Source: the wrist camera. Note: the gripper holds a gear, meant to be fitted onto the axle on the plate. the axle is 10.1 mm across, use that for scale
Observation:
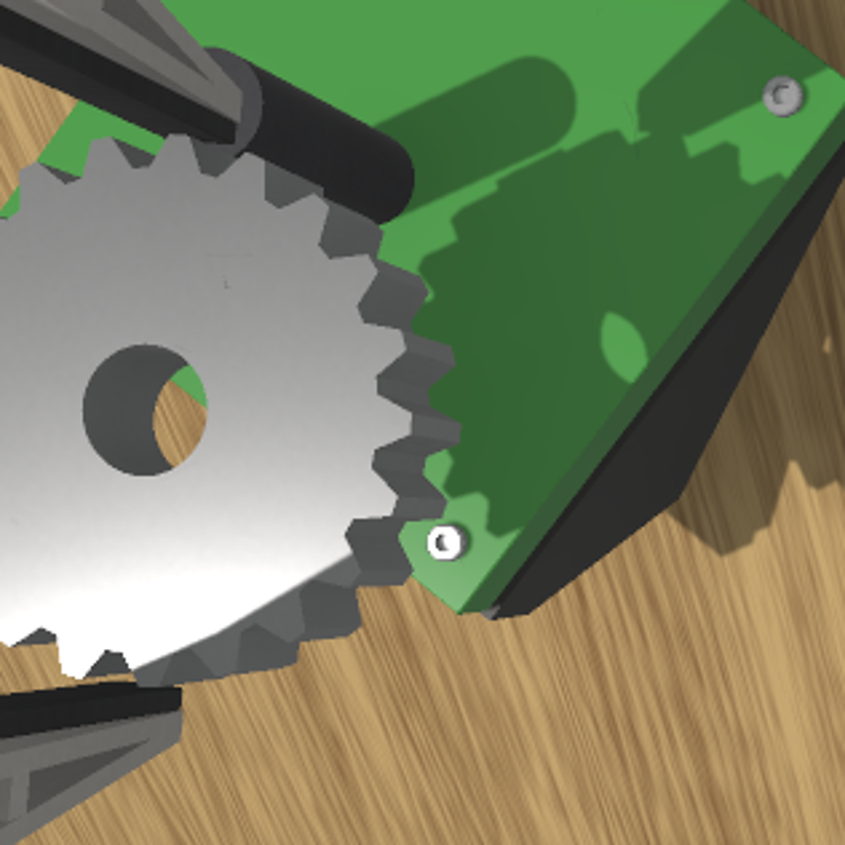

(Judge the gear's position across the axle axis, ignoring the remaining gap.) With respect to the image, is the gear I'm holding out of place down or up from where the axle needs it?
down

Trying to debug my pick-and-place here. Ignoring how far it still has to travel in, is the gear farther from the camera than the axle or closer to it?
Closer

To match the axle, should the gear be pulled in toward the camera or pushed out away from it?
Pushed out

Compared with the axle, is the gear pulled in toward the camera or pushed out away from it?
Pulled in
